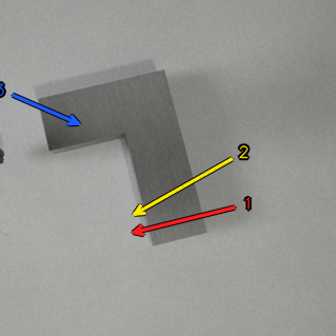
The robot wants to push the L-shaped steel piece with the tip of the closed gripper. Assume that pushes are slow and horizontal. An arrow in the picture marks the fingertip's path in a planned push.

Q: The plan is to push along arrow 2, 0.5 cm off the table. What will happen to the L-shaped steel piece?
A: It slides, and turns clockwise by about 35° (seen from above).

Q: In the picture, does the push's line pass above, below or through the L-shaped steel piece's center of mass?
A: Below it

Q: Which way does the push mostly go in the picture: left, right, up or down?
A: left

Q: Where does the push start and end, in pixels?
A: From (231, 159) to (135, 213)
